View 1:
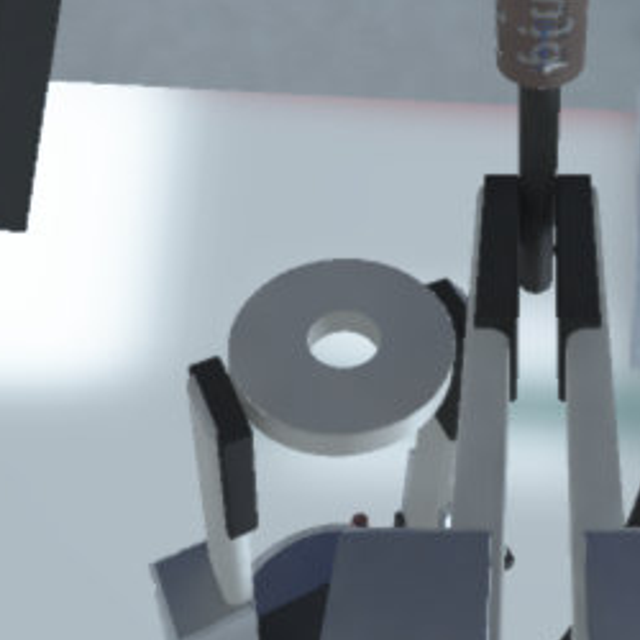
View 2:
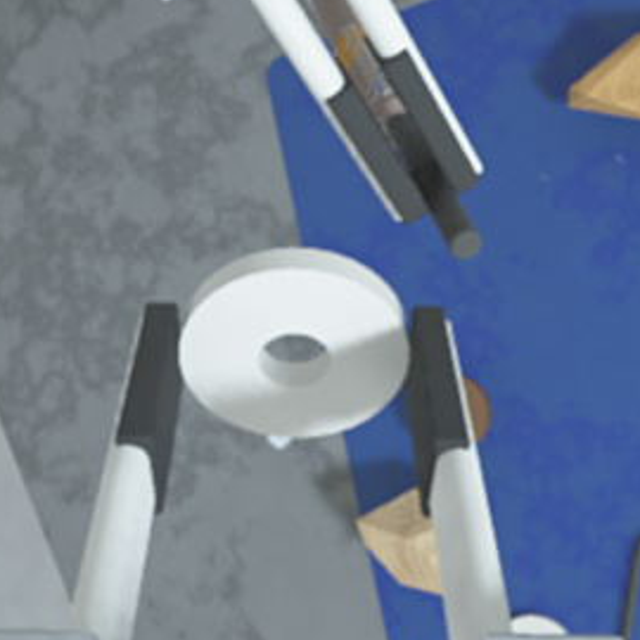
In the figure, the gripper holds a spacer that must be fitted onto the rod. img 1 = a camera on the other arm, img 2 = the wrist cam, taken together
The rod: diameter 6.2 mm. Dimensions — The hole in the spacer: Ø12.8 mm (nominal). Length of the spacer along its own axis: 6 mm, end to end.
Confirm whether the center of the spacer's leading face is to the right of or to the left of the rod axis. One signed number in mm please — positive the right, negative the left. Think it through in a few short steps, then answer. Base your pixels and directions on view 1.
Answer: Leading end at [344, 338], rod at [535, 281]
Gap along the axis ≈ 7.1 mm
Pushed straight on, it lands at [339, 314]
Its miss has a component of 198.1 px to the left
Scale that way ≈ 5.7 px/mm
Offset = 198.1 / 5.7 = 34.8 mm
So: -34.8
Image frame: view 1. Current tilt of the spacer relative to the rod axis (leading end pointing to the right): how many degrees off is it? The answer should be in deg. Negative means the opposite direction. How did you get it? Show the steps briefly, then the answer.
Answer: Leading end at [344, 338]
10 mm back along its center line: [343, 372]
If it were straight, that would be at [351, 369]
The difference has a component of 8.4 px to the left
At about 5.49 px/mm, that's 8.4 / 5.49 = 1.5 mm
Its rear end leans asin(1.5 / 10) = 9° that way, so its leading end points to the right
So: 9
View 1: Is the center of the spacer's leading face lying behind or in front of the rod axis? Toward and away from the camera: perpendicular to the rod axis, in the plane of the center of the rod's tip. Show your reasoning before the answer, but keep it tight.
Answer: View 1: leading end at [344, 338], rod at [535, 281]
View 2: leading end at [294, 337], rod at [466, 246]
Let g be the gap along the axis, d the offset away from view 1's camera, and s the offset to the right in view 1
s ≈ -34.8 mm
In view 1 it looks 10.8 mm out along the axis: 0.62 g - 0.77 d - 0.13 s = 10.8
In view 2 it looks -0.3 mm out along the axis: 0.65 g + 0.75 d + 0.09 s = -0.3
Solving: g = 7.1 mm, d = -2.4 mm
So: In front
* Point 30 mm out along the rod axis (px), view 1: [532, 374]
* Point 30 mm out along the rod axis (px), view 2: [526, 356]
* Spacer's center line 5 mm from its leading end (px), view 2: [294, 356]
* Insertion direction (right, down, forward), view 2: [-0.17, -0.61, 0.78]
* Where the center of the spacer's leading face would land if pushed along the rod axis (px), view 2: [288, 312]
